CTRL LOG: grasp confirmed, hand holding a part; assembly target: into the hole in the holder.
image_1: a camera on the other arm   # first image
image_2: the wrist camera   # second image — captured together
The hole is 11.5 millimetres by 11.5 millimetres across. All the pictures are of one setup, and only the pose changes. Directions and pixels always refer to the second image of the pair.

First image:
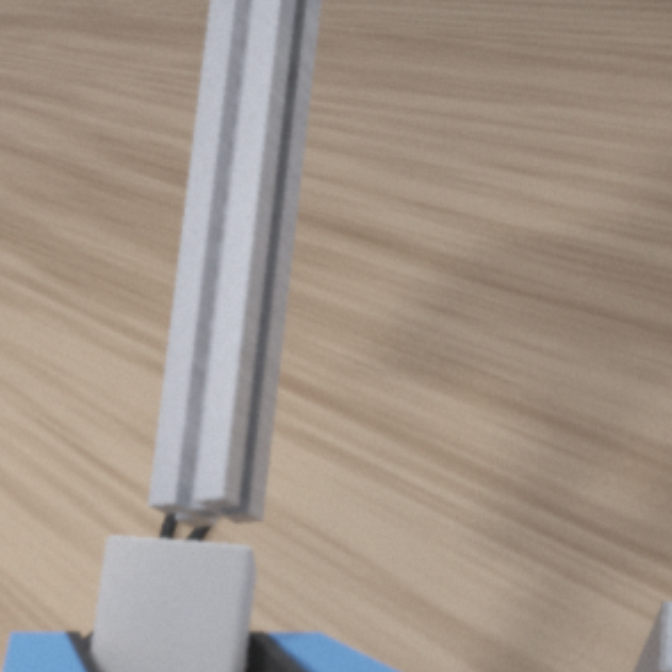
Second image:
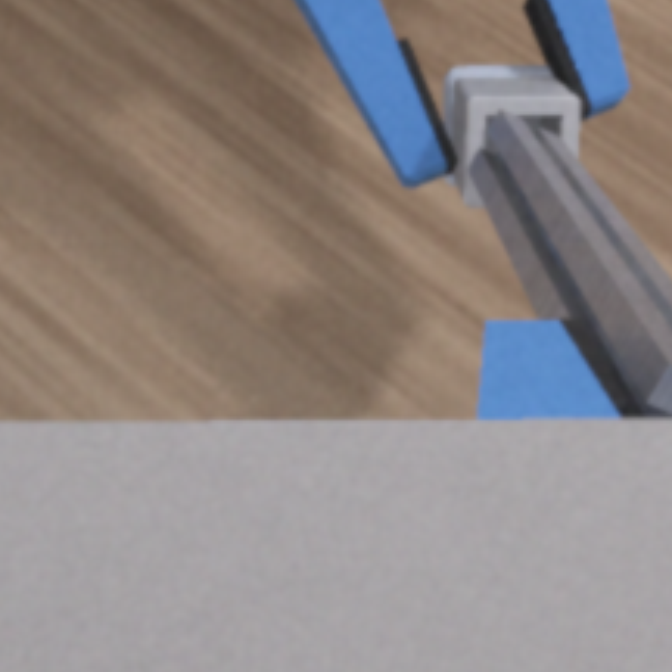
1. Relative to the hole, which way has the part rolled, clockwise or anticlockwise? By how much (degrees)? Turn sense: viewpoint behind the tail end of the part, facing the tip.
Clockwise, 26°
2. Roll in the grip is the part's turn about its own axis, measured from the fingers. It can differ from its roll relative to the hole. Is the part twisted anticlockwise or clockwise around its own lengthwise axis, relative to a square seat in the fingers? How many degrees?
Clockwise, 26°
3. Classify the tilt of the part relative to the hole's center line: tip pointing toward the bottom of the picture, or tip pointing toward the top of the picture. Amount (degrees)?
Up, 3°
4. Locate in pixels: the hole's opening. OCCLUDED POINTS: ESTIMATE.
(522, 153)

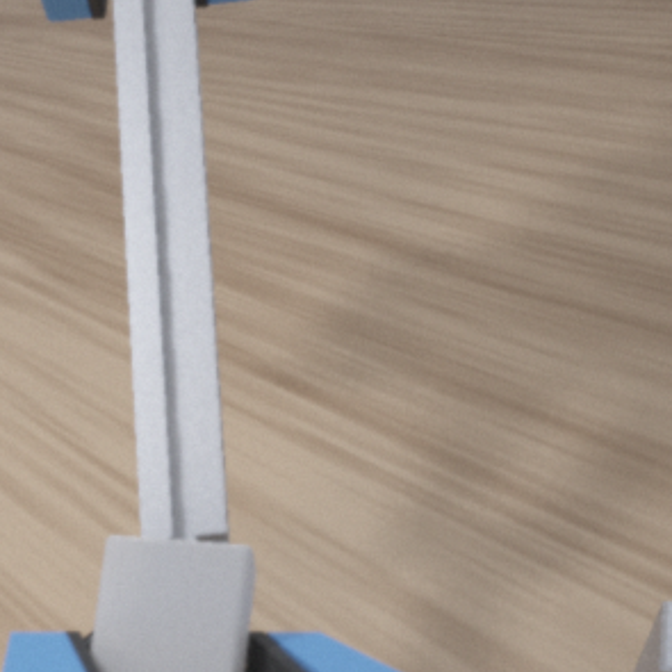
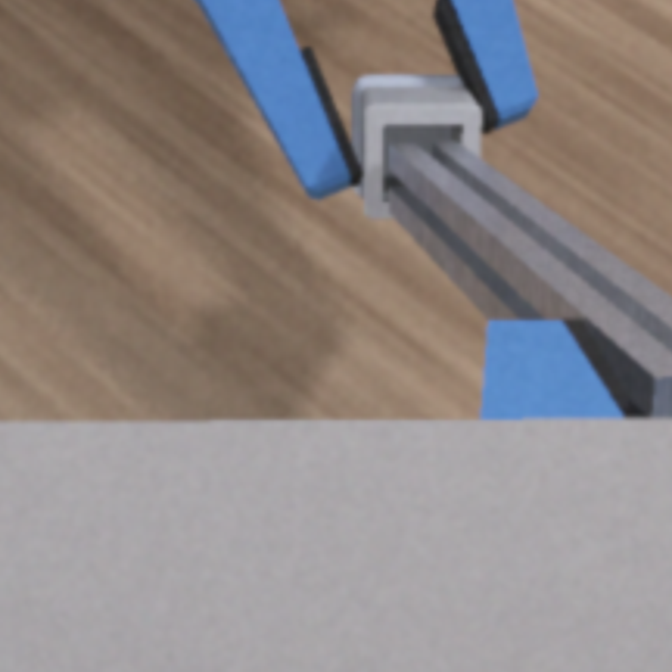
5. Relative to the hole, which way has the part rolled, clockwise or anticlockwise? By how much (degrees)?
0°
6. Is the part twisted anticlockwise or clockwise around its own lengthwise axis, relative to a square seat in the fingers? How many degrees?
0°
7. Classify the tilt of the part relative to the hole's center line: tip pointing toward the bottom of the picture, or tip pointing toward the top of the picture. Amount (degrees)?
Up, 2°
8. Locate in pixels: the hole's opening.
(422, 163)

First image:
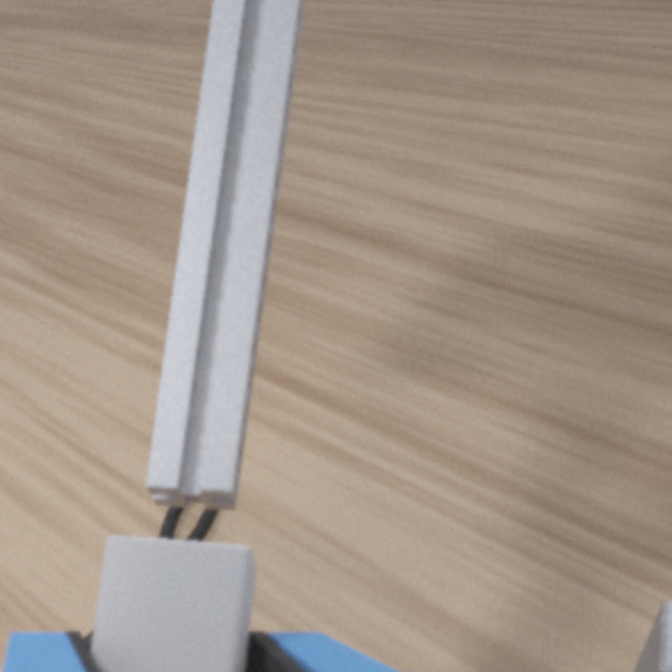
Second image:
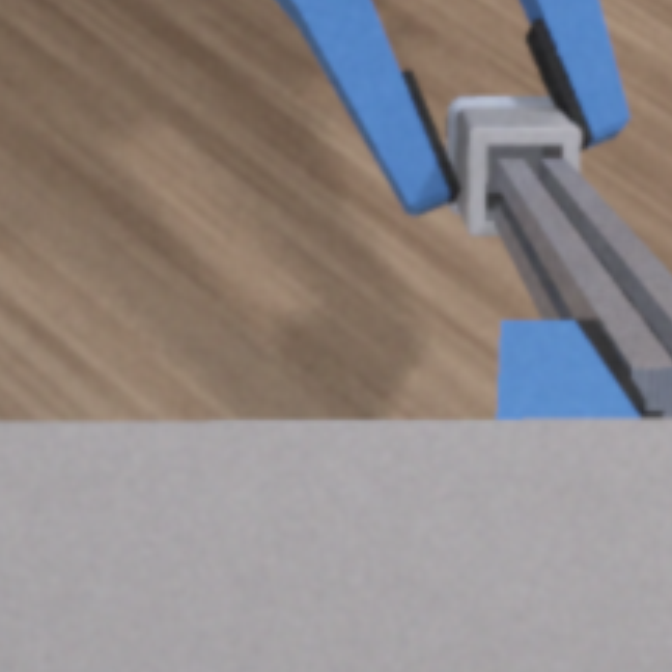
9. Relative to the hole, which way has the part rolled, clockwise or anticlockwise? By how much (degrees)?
0°
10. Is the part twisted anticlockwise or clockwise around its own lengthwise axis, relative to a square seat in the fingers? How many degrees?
0°
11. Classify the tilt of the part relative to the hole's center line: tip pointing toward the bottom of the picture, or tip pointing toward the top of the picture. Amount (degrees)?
0°
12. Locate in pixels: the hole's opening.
(523, 183)

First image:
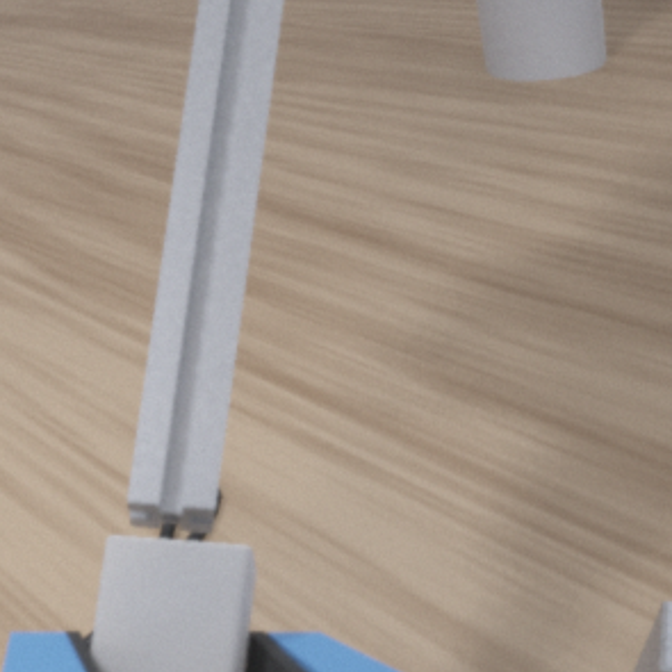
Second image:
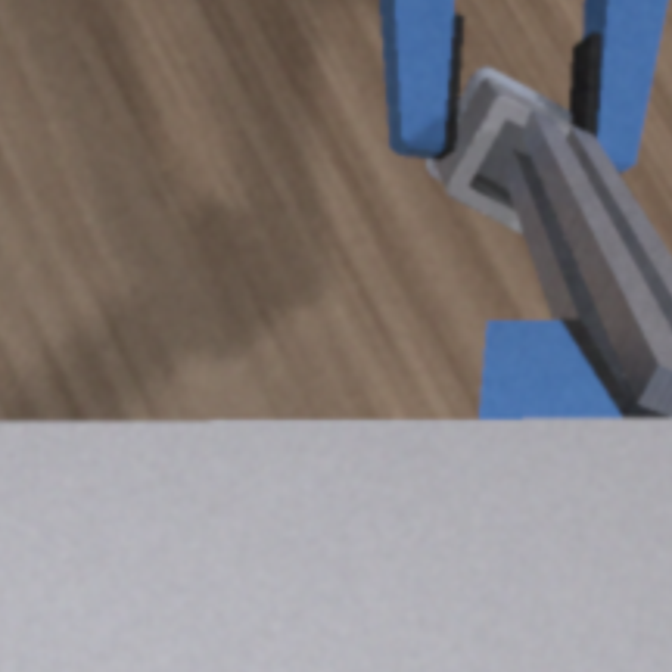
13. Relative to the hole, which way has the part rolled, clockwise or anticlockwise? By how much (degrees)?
Anticlockwise, 6°
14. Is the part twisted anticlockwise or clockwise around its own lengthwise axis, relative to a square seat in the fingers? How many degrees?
Clockwise, 22°
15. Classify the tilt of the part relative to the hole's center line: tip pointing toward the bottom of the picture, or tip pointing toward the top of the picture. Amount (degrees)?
Up, 4°
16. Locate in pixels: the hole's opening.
(520, 170)

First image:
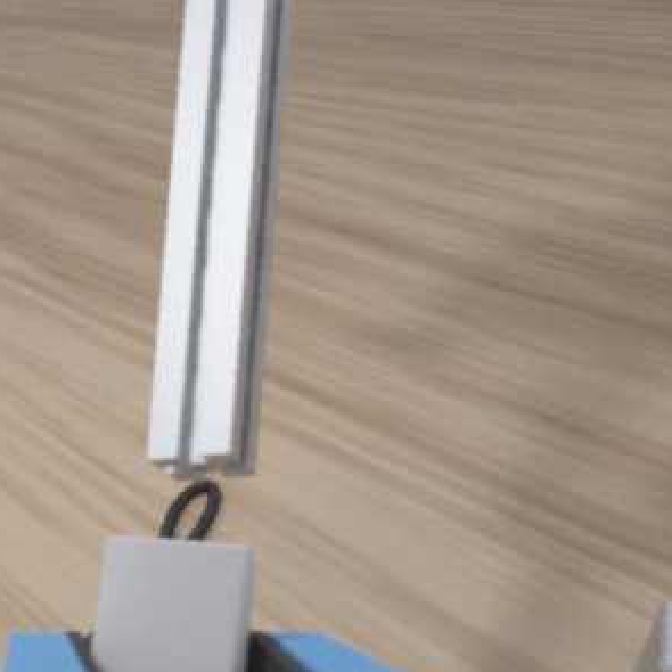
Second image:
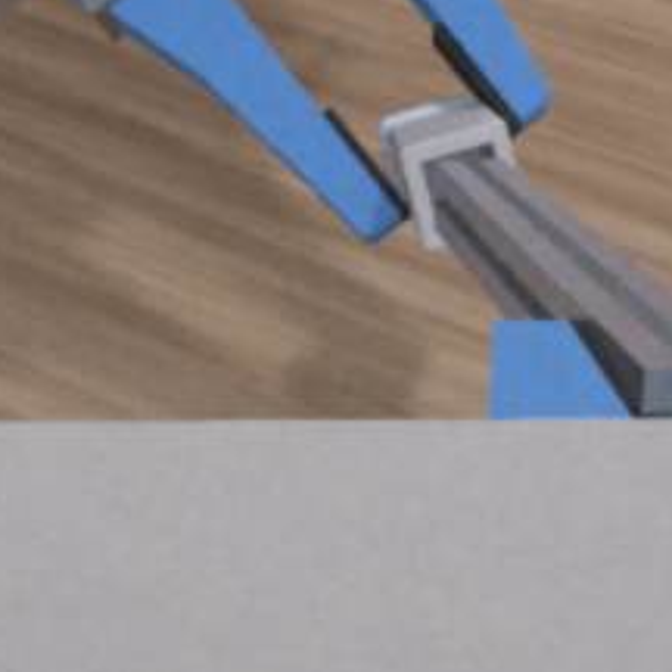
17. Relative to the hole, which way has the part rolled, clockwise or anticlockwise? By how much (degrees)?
Clockwise, 16°
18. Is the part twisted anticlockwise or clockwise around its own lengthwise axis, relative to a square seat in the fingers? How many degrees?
0°
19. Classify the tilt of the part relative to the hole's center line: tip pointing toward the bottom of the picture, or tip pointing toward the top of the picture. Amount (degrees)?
0°
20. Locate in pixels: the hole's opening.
(465, 187)

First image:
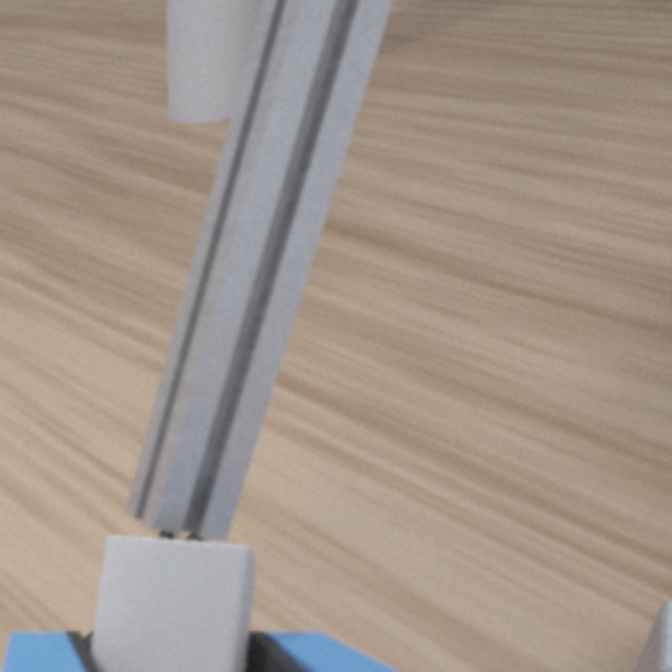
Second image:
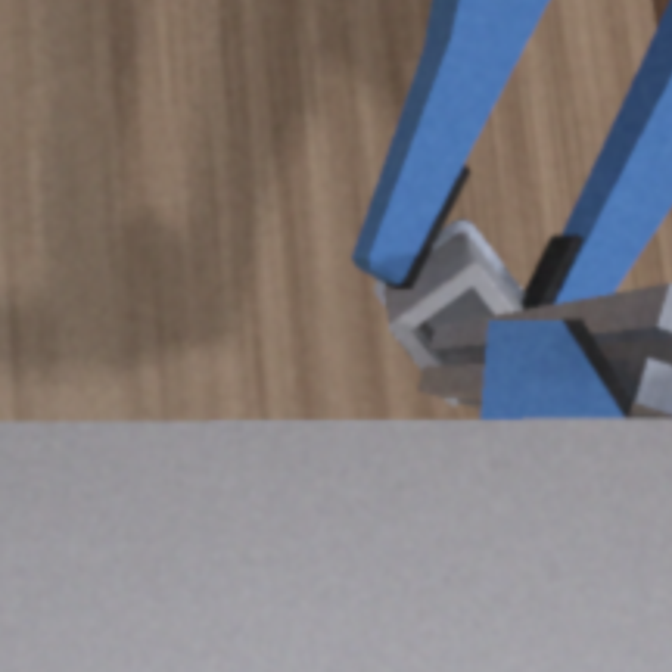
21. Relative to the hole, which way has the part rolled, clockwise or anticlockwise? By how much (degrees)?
Anticlockwise, 33°
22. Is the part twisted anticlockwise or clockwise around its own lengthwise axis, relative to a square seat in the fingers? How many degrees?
Clockwise, 18°
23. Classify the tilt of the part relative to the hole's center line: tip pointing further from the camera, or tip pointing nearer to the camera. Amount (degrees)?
Further, 17°
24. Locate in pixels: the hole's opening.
(464, 336)
